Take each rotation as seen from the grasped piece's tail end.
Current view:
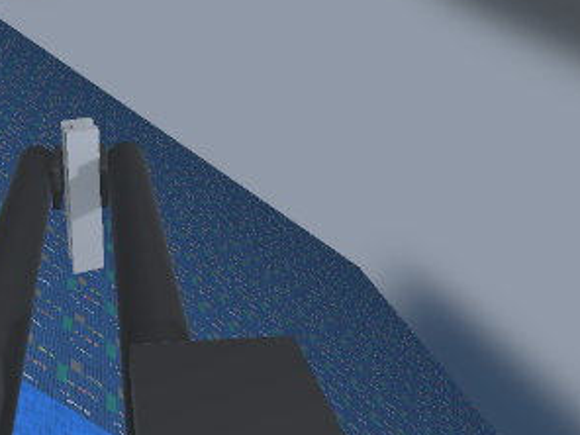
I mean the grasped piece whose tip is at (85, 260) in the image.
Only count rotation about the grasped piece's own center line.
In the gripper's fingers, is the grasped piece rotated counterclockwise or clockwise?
counterclockwise
